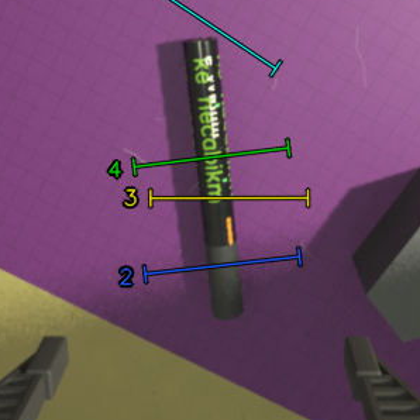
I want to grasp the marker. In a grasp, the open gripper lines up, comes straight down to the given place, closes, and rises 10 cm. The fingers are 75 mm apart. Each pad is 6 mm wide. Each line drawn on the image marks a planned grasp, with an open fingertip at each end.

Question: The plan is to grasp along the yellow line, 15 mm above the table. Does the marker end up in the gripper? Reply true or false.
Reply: false
